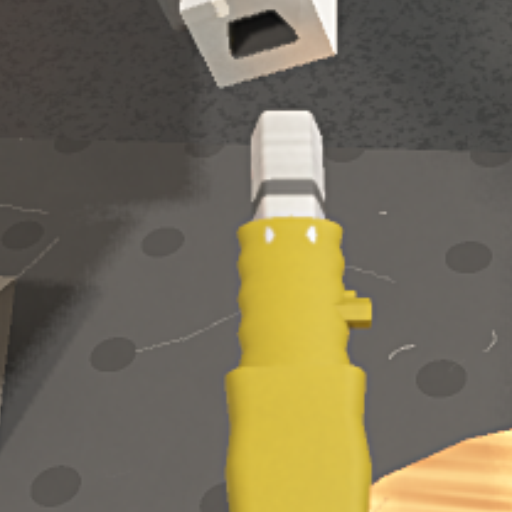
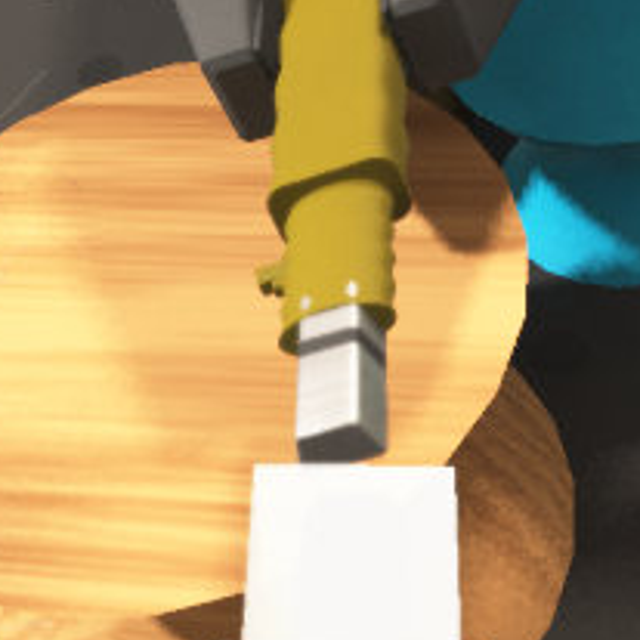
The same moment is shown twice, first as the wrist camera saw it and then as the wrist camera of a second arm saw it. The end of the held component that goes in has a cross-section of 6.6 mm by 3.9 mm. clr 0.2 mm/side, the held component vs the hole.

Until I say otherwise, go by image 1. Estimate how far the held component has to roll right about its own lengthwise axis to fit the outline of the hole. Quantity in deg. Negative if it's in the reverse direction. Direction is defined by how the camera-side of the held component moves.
-21

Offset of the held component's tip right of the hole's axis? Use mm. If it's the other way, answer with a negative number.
3.1

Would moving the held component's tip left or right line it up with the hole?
Left

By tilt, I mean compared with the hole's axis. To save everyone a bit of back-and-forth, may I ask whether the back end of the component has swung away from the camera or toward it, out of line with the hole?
Away

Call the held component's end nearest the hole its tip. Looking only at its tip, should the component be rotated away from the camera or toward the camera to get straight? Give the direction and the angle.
Away from the camera, 6°

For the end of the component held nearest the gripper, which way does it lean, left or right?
right

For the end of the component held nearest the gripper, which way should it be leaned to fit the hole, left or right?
left

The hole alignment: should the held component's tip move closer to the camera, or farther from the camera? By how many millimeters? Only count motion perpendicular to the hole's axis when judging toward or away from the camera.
3.4 mm closer

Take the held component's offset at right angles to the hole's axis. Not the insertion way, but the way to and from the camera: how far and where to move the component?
3.4 mm closer to the camera

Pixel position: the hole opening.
(258,33)

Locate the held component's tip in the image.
(286,124)

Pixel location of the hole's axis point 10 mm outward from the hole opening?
(253,101)

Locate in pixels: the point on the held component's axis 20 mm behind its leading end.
(292,299)

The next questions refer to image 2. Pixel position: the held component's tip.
(335,448)

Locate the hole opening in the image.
(354,512)

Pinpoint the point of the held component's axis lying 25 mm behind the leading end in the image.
(338,232)

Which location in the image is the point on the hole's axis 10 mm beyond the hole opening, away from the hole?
(356,393)

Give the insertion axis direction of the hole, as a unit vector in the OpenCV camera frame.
[-0.02, 0.78, -0.63]

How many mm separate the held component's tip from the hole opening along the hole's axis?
8.9 mm

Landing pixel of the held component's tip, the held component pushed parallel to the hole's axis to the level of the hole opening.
(332,553)

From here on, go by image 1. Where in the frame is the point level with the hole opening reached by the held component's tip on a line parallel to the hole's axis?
(288,65)

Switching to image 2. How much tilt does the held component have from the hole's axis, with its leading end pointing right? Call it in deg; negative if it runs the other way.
1

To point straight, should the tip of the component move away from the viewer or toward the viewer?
away

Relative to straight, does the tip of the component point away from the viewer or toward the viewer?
toward
